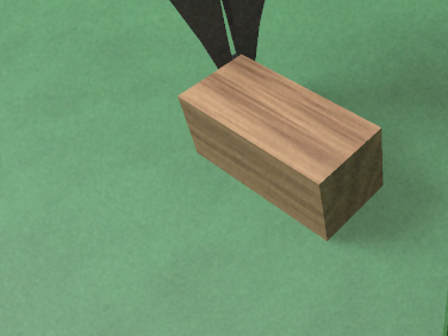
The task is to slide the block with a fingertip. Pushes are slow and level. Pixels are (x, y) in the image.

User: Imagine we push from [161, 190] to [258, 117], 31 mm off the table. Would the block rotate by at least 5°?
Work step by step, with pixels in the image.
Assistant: In the image, it goes mostly right.
The center of mass is at [281, 141]. Projected to the push's height, it's at [279, 132].
The push's line passes above the center of mass.
Pushing right, above the center of mass, turns it clockwise.
Answer: Yes.
